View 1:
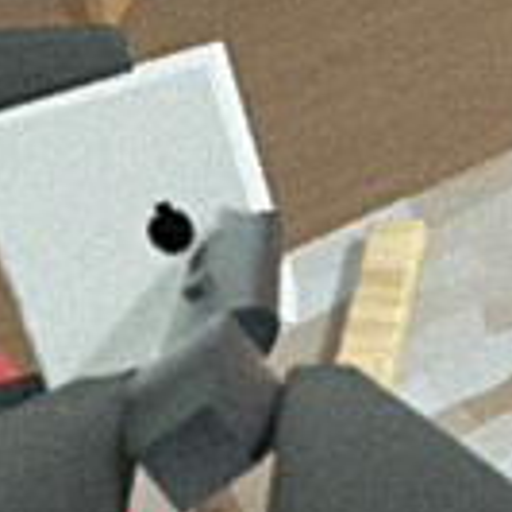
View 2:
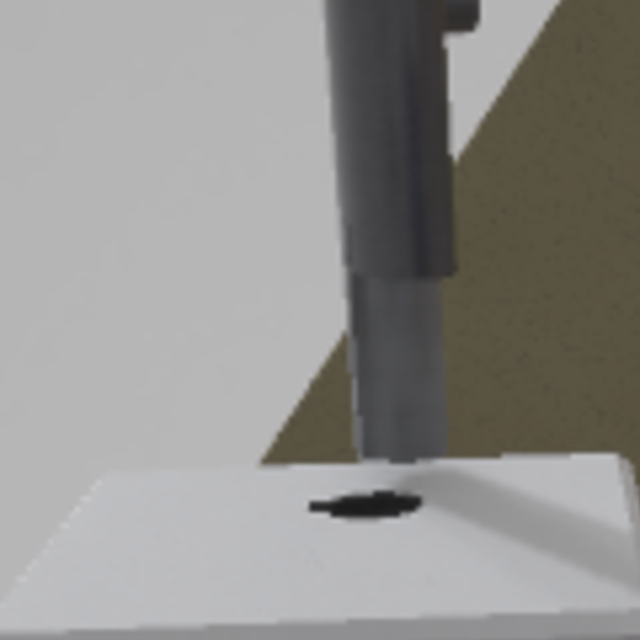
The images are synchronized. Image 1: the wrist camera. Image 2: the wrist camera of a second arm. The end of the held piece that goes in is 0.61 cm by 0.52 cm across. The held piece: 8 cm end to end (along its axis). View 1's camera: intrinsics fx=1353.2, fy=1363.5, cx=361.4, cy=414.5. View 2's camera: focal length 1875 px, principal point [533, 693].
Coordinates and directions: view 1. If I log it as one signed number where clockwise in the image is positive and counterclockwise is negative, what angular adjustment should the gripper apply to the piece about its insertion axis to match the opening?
19°
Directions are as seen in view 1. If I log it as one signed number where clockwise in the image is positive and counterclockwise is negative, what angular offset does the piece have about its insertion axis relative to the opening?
-19°
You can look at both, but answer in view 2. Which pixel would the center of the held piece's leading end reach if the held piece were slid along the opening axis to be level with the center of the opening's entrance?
[410, 468]
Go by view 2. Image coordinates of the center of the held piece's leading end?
[409, 454]
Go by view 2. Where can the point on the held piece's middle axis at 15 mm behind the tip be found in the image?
[395, 221]
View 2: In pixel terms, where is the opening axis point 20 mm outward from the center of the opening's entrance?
[350, 171]
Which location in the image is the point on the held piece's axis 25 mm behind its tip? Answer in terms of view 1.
[230, 275]
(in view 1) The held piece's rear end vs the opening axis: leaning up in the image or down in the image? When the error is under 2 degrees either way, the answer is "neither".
neither
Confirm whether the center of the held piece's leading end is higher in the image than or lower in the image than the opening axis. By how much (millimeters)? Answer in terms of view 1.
higher, 0.6 mm
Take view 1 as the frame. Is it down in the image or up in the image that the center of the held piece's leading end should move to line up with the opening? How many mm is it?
down, 0.6 mm
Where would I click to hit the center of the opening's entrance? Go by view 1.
[170, 231]
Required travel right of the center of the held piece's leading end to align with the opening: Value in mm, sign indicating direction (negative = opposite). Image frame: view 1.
-9.0
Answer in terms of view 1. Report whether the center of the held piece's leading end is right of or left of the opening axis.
right
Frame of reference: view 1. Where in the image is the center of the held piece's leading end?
[239, 228]
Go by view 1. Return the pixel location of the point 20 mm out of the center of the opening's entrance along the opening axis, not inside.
[154, 269]
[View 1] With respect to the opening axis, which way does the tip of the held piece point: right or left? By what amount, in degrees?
0 degrees
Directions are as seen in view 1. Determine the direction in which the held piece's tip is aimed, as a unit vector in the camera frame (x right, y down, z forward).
[-0.04, -0.34, 0.94]
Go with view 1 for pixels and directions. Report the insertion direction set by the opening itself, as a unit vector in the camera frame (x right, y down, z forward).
[-0.04, -0.34, 0.94]
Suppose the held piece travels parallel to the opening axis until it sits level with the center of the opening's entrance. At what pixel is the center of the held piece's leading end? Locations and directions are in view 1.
[239, 226]
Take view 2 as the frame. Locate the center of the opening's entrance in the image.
[373, 505]
